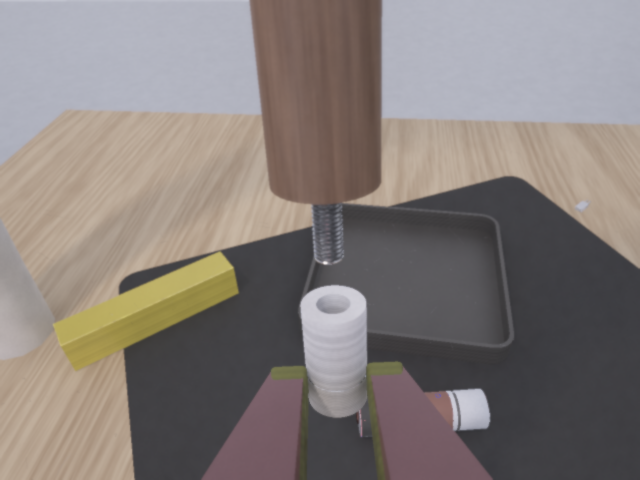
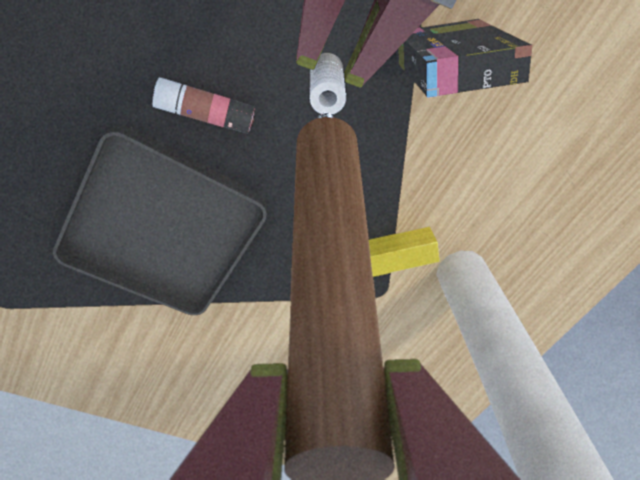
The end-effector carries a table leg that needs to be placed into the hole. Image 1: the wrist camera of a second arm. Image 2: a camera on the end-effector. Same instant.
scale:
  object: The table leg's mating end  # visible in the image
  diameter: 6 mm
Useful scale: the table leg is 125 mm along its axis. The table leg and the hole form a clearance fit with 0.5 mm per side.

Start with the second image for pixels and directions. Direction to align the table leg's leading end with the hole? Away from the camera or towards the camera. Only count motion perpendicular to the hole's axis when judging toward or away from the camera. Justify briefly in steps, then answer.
The second image: tip at x=325, y=119, hole at x=327, y=98
The first image: tip at x=329, y=257, hole at x=333, y=303
Let g be the gap along the axis, d the offset away from the second image's camera, and s the offset to the right in the second image
s ≈ -1.1 mm
In the second image it looks 7.1 mm out along the axis: 0.47 g + 0.88 d + 0.01 s = 7.1
In the first image it looks 9.2 mm out along the axis: 0.81 g + 0.53 d - 0.24 s = 9.2
Solving: g = 8.8 mm, d = 3.4 mm
Answer: towards
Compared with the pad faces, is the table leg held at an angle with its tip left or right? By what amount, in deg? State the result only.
0 deg
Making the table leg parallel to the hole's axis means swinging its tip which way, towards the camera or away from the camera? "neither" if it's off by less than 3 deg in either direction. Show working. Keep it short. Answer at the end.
Tip at x=325, y=119
50 mm back along its center line: x=329, y=207
If it were straight, that would be at x=329, y=207
The difference has a component of 0.0 px towards the camera
At about 2.59 px/mm, that's 0.0 / 2.59 = 0.0 mm
Its tail end leans asin(0.0 / 50) = 0° that way
Answer: neither
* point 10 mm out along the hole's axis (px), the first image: x=331, y=261
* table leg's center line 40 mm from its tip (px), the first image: x=318, y=44
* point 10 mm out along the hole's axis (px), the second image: x=328, y=112
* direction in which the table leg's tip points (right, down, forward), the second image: [-0.01, -0.70, 0.72]
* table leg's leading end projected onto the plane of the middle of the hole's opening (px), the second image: x=325, y=106
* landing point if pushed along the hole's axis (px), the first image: x=331, y=294
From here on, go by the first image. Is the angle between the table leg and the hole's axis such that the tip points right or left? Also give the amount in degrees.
0 deg
